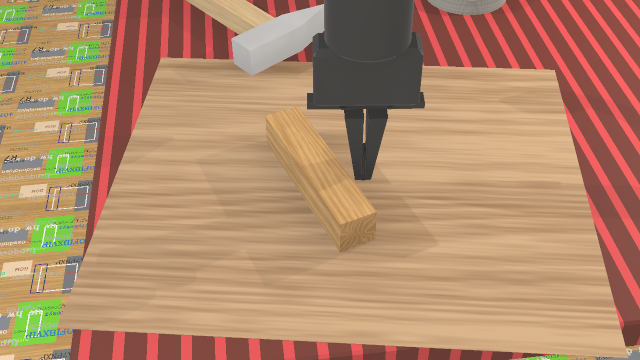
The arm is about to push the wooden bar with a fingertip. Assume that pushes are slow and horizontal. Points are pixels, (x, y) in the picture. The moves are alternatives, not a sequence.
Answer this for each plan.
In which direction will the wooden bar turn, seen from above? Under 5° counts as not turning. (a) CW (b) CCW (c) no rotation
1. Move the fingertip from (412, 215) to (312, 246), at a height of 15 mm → a
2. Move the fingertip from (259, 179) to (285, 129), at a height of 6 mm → a
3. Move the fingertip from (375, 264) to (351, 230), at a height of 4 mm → c
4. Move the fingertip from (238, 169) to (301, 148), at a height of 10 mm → a
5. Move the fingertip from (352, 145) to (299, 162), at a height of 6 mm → b
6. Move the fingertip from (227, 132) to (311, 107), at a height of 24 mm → a
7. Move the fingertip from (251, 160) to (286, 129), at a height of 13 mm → a
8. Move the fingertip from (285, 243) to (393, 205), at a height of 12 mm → b
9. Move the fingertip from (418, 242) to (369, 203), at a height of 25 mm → c
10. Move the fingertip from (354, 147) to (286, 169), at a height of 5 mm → b
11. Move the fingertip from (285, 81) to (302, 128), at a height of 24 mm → c
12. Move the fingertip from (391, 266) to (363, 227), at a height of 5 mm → c
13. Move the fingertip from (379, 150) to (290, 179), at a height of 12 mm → b
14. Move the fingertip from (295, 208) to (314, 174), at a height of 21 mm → b
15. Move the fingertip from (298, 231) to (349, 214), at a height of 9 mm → b
